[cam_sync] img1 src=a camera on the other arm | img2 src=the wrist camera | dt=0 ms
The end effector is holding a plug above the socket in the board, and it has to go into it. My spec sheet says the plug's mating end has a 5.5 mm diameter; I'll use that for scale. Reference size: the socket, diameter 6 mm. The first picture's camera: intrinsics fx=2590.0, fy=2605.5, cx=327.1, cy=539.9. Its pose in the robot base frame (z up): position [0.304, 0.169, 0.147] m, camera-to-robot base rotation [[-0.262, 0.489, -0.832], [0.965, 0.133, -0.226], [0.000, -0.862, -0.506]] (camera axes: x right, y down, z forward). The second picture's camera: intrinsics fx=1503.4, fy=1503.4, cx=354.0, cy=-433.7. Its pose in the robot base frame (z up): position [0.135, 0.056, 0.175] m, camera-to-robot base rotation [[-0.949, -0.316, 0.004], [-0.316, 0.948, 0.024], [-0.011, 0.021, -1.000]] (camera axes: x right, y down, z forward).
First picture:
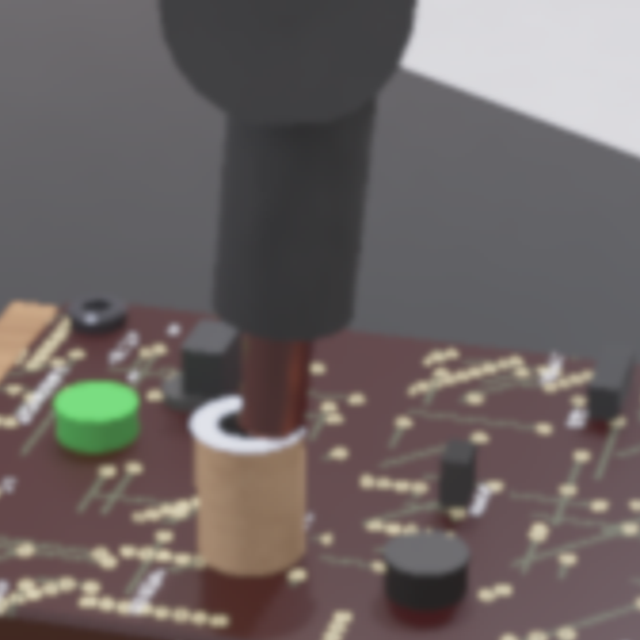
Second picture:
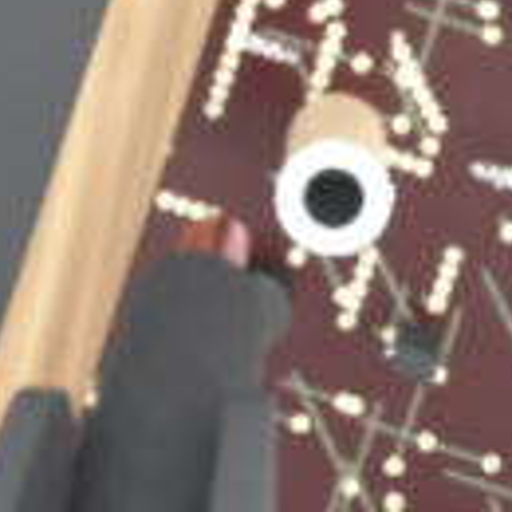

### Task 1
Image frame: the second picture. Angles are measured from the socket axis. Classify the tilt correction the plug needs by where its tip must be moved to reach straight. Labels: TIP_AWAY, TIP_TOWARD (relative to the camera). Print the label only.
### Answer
TIP_AWAY
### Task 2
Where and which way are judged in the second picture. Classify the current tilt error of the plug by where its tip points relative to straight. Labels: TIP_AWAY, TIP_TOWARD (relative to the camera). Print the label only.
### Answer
TIP_TOWARD
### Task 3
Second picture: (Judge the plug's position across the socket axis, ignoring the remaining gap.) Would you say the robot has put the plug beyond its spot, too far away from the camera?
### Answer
Yes
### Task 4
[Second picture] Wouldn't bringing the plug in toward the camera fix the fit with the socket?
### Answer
Yes
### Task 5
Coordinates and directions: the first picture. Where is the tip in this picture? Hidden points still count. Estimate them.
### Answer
(271, 430)
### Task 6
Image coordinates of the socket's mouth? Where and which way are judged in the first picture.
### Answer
(249, 424)
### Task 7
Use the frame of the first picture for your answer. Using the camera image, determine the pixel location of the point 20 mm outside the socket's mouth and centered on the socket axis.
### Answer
(245, 202)
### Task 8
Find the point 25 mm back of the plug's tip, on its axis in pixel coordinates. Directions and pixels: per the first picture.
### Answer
(298, 140)
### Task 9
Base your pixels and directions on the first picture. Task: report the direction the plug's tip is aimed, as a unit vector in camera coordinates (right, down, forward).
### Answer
[-0.09, 0.84, 0.53]
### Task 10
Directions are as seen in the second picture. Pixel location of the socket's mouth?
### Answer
(333, 198)
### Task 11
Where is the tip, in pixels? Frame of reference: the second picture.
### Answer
(216, 238)
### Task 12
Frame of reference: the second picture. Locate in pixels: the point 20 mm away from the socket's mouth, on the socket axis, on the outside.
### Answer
(326, 317)
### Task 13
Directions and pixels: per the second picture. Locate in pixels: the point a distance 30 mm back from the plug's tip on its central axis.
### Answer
(152, 498)
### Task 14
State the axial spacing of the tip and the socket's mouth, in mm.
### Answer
5 mm
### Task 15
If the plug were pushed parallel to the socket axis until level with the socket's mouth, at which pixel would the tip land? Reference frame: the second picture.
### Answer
(222, 214)
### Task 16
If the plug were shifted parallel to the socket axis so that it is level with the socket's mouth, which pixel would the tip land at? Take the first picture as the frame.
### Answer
(271, 479)
